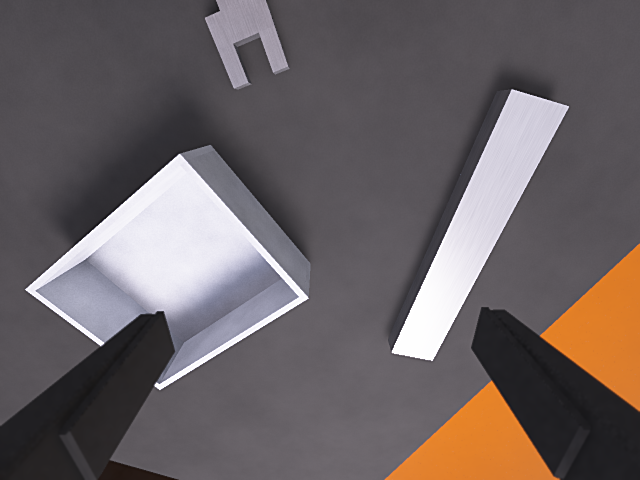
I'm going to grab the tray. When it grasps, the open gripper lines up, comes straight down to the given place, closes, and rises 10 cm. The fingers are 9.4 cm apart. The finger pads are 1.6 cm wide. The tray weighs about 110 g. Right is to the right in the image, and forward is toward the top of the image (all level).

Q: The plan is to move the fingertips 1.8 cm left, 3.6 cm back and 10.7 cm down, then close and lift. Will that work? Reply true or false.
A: true

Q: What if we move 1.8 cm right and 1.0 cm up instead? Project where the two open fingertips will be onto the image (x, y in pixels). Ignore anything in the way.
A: (218, 355) and (557, 351)

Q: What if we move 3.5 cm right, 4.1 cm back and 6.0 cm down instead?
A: (299, 313) and (468, 311)
